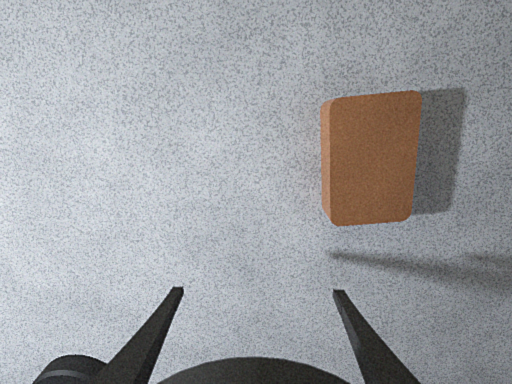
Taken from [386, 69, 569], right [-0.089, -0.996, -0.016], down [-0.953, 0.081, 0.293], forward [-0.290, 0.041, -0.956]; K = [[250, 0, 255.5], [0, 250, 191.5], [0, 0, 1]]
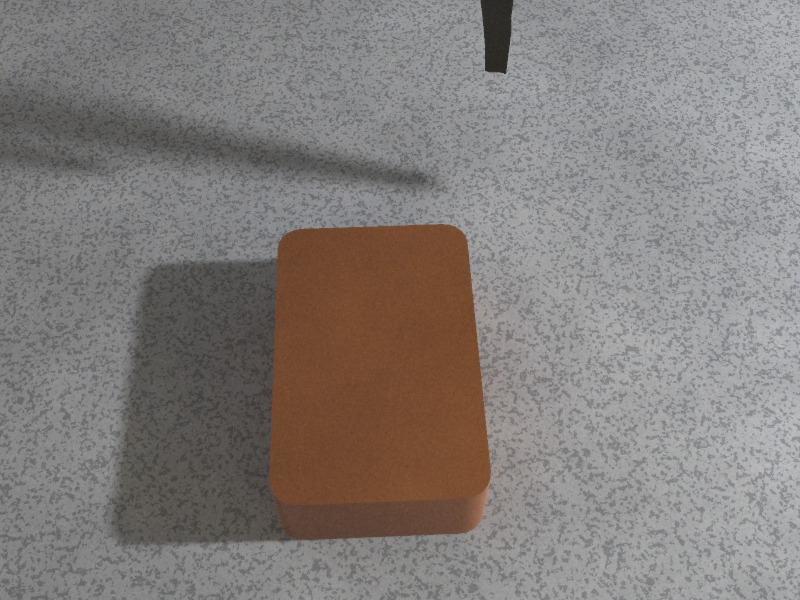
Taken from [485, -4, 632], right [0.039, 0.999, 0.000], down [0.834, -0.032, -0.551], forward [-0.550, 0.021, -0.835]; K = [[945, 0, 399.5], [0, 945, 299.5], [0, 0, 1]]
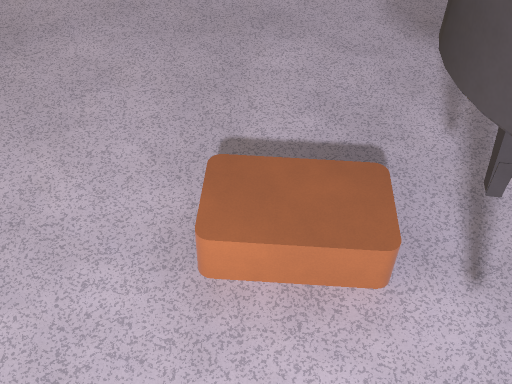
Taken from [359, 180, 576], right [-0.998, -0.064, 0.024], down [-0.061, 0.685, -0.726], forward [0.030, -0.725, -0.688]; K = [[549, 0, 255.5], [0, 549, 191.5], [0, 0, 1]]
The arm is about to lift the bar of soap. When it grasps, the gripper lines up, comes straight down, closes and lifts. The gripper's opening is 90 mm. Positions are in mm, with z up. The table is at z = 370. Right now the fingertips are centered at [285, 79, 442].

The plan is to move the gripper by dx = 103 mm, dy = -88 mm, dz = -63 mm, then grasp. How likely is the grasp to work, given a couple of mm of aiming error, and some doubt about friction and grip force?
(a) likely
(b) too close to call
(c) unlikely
b

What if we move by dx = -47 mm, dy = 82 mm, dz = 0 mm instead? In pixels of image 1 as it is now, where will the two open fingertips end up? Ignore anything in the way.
[76, 355] and [209, 358]

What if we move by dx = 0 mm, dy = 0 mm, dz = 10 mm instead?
[178, 301] and [337, 304]
